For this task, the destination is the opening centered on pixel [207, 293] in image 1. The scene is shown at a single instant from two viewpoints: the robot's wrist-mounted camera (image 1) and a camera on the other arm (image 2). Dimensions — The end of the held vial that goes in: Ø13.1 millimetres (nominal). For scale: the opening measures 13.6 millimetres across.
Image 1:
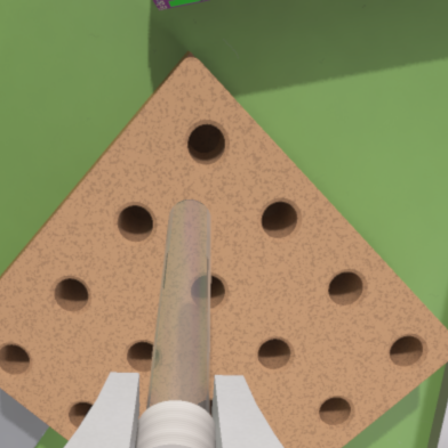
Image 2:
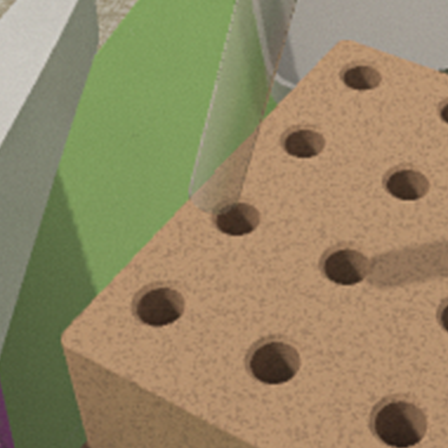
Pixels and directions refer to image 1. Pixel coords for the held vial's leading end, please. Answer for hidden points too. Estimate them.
[189, 218]
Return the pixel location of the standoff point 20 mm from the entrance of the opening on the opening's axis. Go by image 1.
[209, 308]
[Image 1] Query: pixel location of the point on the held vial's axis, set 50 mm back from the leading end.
[184, 308]
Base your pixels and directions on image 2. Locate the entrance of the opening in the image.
[347, 263]
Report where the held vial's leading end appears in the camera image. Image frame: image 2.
[213, 197]
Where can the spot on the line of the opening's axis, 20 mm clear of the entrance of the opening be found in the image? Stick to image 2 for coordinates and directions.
[346, 216]
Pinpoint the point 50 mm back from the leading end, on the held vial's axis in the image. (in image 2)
[254, 45]
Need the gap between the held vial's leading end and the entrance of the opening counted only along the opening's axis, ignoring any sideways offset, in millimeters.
43.8 mm
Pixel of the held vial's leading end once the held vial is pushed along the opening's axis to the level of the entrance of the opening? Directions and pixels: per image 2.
[225, 307]
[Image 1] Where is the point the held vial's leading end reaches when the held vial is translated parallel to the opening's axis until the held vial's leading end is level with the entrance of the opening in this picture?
[189, 196]
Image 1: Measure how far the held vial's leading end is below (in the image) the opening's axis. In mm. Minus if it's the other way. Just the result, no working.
-36.5
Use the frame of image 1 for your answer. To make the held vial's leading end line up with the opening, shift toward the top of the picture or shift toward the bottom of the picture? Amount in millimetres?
down, 36.5 mm
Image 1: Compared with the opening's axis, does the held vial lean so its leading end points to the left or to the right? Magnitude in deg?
right, 1°
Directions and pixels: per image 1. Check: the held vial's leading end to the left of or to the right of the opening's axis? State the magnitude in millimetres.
left, 7.2 mm
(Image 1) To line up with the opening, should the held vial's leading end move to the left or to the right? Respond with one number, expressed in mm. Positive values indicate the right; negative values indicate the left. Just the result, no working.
+7.2
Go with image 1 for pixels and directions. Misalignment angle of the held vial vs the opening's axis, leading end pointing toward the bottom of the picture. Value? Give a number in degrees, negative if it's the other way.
-15
